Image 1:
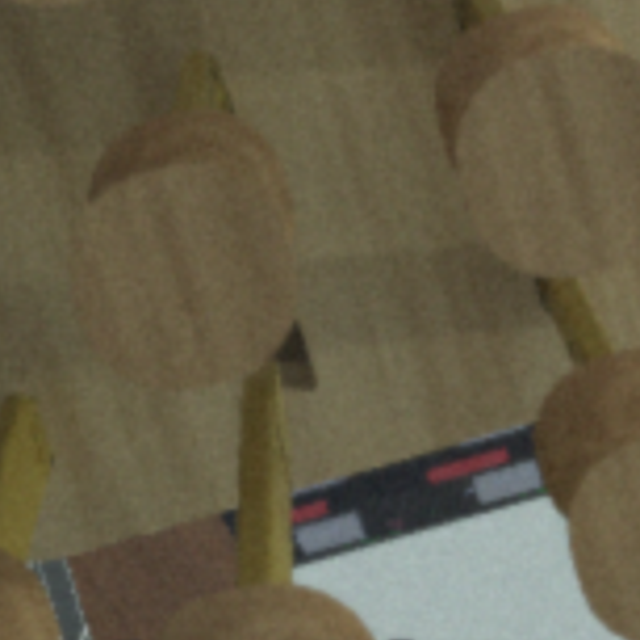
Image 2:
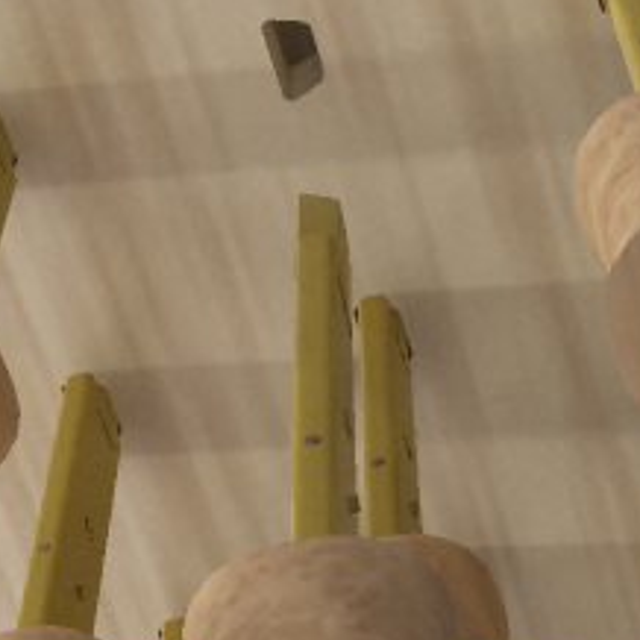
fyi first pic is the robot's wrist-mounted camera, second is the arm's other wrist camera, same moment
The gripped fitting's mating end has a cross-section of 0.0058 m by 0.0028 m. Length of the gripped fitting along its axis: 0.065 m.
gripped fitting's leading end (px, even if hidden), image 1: (265, 395)
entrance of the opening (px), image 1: (289, 359)
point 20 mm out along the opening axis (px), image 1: (292, 442)
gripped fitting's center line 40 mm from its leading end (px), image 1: (265, 630)
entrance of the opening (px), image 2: (295, 56)
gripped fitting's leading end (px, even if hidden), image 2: (324, 224)
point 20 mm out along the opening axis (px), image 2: (292, 165)
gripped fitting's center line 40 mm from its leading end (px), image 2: (326, 555)
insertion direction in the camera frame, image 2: [0.00, -0.48, 0.88]
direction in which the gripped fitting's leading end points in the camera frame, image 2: [0.00, -0.48, 0.88]
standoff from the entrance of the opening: 20.6 mm
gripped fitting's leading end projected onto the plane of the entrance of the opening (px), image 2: (323, 107)
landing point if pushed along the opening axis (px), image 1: (265, 314)
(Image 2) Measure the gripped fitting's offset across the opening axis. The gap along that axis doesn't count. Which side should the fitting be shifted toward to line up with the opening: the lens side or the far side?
the lens side
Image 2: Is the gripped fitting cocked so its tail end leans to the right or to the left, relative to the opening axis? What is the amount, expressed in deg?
0°
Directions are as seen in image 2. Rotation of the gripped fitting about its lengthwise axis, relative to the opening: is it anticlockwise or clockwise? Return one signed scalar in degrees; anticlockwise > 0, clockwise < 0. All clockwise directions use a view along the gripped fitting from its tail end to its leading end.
-6
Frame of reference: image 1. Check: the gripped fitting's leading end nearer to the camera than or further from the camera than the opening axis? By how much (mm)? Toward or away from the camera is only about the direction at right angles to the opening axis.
nearer, 4.0 mm
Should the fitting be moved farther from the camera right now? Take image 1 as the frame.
Yes
